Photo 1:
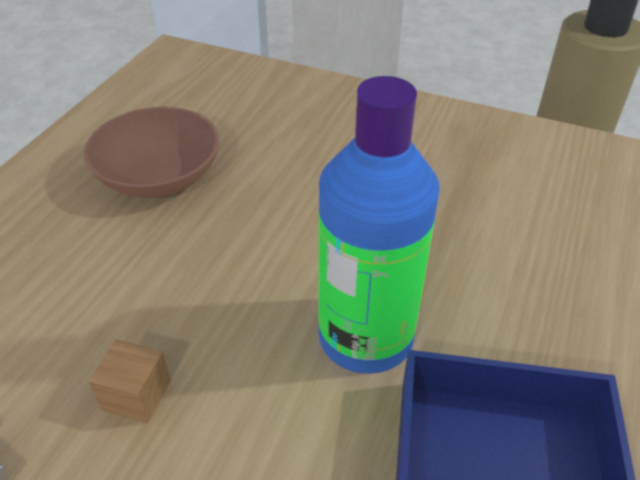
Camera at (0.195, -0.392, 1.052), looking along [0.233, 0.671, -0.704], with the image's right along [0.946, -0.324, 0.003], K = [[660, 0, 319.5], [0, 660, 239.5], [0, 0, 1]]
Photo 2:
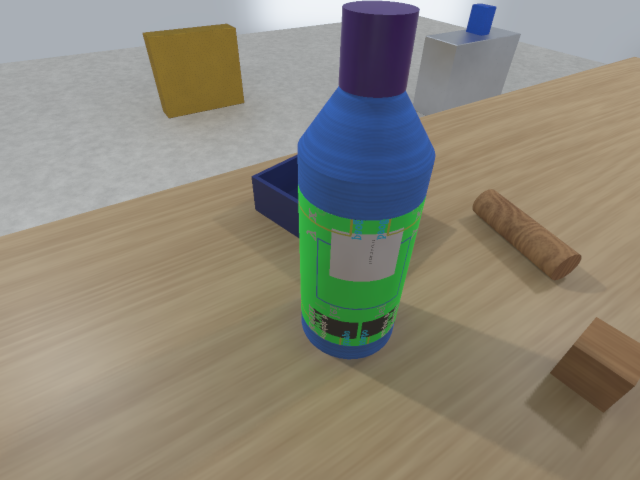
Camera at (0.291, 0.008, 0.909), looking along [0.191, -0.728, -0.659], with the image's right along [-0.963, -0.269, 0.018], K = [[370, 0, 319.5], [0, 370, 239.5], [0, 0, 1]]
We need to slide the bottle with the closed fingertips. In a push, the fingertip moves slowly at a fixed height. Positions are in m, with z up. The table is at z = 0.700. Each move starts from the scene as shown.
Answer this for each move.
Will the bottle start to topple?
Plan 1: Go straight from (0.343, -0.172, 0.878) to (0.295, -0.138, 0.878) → Yes.
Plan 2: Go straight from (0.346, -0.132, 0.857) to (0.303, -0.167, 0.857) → Yes.
